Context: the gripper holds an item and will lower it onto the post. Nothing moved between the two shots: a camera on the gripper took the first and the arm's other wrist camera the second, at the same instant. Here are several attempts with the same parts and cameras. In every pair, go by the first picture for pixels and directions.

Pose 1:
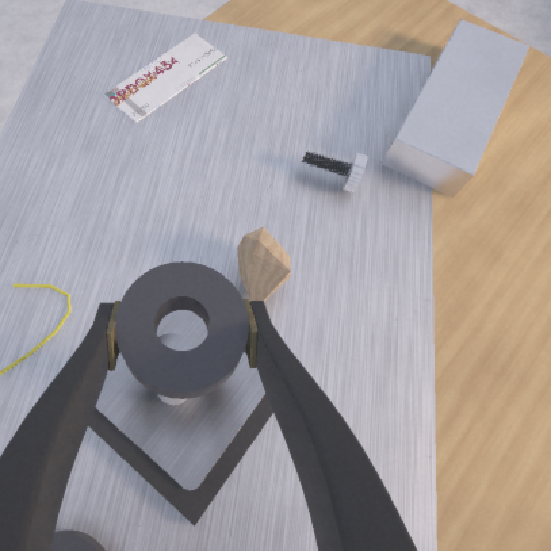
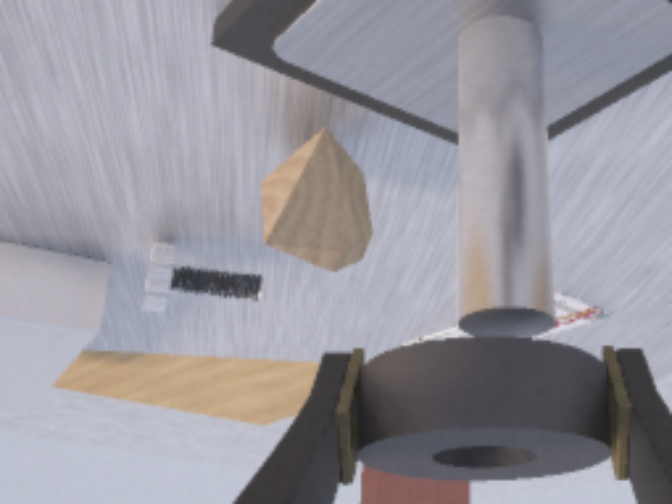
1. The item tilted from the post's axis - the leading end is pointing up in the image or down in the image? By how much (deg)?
0°
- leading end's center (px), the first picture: (182, 334)

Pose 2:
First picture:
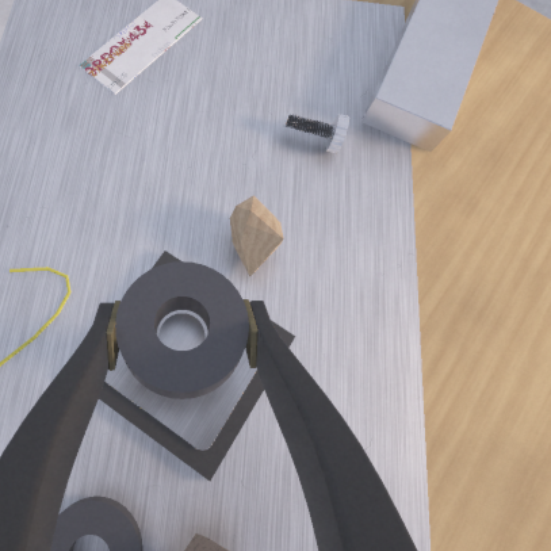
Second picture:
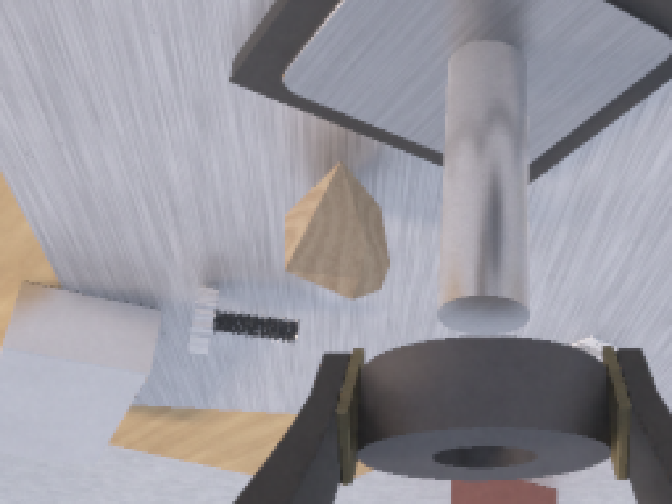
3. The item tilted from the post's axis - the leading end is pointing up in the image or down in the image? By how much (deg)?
down, 6°
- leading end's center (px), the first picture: (182, 334)

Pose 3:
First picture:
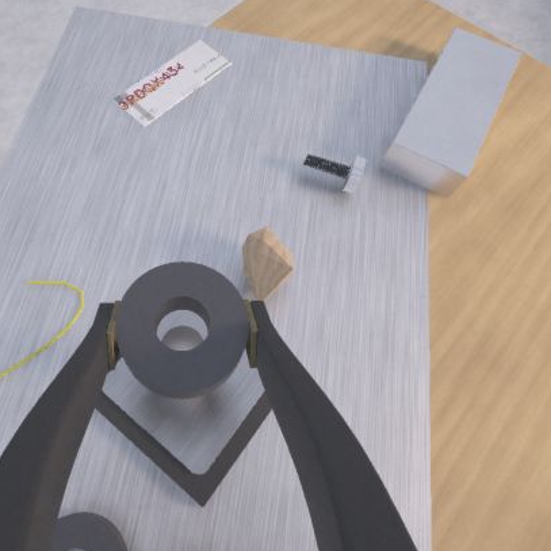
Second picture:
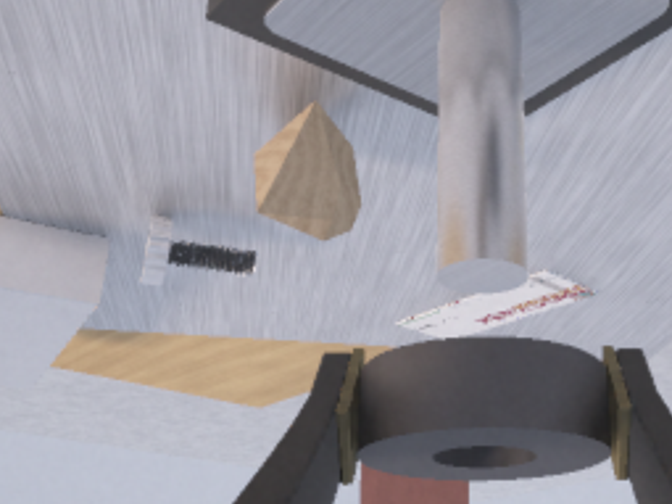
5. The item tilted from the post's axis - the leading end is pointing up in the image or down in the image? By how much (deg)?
0°
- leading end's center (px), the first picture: (182, 334)

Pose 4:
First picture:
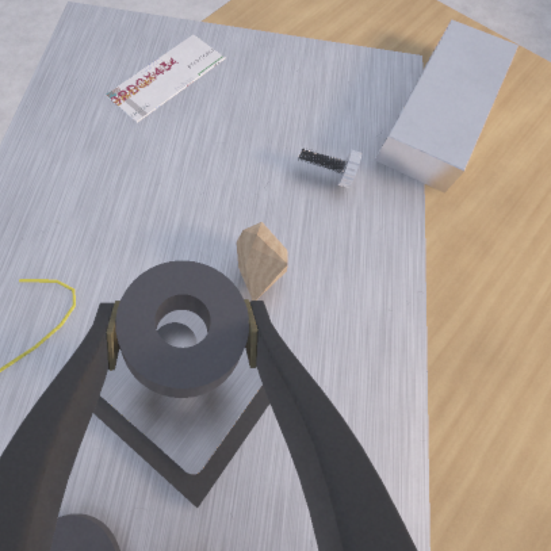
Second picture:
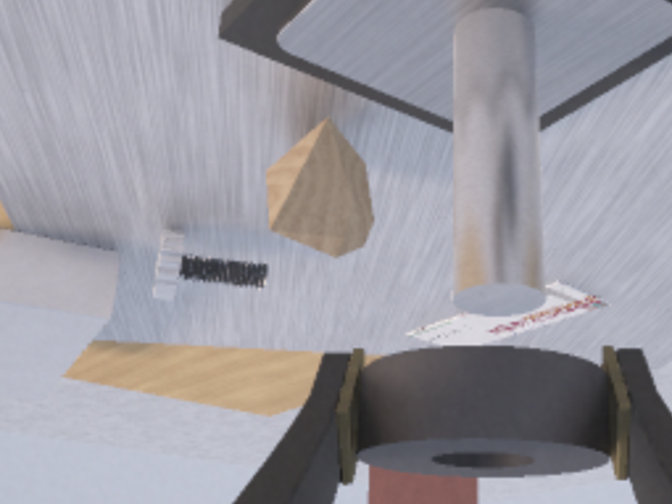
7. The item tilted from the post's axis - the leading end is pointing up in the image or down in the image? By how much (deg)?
down, 3°
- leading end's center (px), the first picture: (181, 334)
